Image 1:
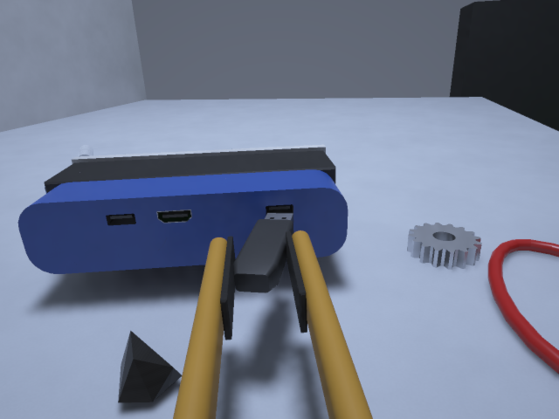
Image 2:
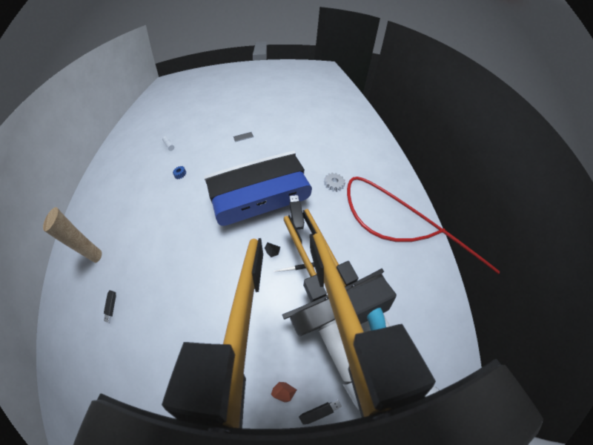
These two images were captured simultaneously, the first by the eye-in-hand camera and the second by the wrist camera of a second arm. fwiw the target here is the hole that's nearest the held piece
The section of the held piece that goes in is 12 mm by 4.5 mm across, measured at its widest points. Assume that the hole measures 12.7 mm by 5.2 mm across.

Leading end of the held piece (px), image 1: [280, 217]
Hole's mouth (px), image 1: [279, 210]
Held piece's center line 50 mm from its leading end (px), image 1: [254, 278]
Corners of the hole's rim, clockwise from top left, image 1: [265, 205], [293, 204], [293, 214], [266, 216]
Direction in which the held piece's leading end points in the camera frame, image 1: [0.18, -0.39, 0.90]
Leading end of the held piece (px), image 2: [293, 196]
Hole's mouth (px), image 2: [292, 193]
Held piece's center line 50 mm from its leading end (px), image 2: [298, 226]
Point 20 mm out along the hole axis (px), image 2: [298, 203]
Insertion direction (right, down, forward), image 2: [-0.39, -0.79, 0.46]
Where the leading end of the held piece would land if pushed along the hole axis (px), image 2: [292, 194]
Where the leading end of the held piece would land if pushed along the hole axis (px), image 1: [279, 214]

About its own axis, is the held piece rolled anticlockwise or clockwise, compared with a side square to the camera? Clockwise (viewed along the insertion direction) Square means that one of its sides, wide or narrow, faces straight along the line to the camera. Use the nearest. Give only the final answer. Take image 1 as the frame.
Anticlockwise

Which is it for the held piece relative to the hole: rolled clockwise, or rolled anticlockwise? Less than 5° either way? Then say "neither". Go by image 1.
neither

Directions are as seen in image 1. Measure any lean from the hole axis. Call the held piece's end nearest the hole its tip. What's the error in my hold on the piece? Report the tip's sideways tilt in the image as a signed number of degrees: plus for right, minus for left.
15°

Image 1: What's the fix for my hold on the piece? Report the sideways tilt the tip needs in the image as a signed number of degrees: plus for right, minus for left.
-15°

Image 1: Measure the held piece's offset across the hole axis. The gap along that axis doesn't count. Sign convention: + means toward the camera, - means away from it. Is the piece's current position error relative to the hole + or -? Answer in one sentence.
The error is -.
